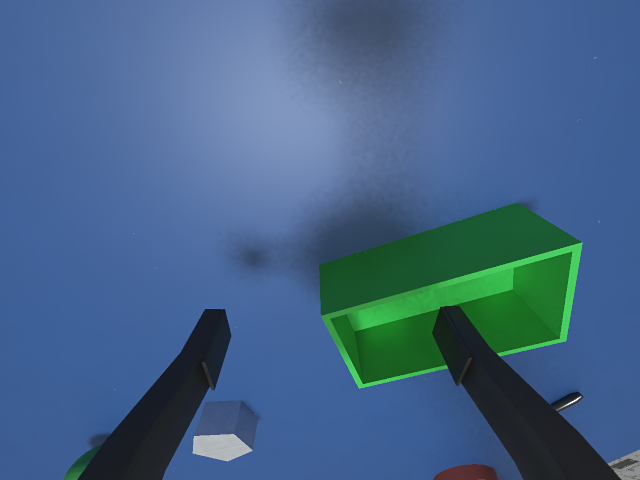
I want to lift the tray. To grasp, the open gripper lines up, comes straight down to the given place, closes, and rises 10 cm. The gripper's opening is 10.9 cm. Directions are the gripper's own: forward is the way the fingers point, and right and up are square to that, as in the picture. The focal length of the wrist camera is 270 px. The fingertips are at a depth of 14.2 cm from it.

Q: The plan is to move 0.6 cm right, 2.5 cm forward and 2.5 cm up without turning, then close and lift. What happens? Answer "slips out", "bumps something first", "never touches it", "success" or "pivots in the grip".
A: bumps something first

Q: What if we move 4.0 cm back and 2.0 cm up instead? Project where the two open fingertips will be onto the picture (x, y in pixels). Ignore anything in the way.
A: [189, 370] and [490, 365]

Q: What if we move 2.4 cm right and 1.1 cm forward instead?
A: [277, 307] and [470, 305]

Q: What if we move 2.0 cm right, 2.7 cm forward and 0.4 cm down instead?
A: [273, 292] and [449, 290]
